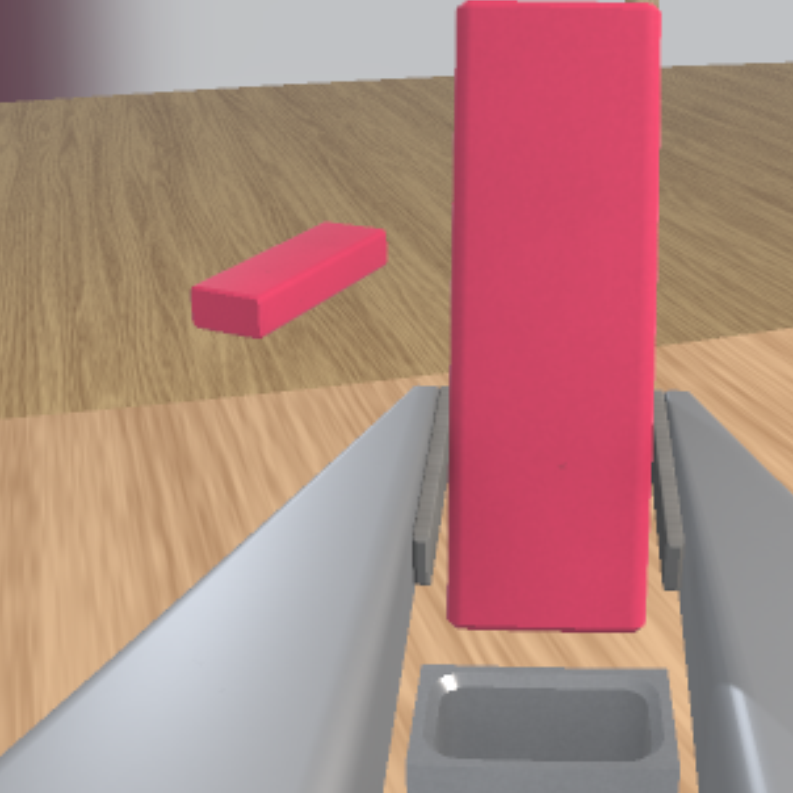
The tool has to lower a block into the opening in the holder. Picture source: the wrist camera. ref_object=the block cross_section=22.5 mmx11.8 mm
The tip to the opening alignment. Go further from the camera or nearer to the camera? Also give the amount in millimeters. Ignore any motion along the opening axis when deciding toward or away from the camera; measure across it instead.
Nearer, 2 mm
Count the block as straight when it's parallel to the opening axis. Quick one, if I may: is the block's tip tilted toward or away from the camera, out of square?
Toward
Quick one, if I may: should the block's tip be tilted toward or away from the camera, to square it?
Away
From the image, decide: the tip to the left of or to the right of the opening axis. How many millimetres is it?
0 mm
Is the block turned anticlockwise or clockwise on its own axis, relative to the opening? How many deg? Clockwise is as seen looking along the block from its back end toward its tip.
0°
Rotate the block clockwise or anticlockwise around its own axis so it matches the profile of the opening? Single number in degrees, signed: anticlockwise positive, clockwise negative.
0
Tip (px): (546,617)
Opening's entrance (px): (543,715)
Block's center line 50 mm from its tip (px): (555,187)
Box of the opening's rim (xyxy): [435, 678, 652, 754]
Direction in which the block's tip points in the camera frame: [-0.02, 1.00, 0.00]
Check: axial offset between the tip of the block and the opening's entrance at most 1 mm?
No
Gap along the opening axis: 13 mm
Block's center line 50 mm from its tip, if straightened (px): (555,201)
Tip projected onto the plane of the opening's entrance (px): (543,707)
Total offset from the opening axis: 2 mm
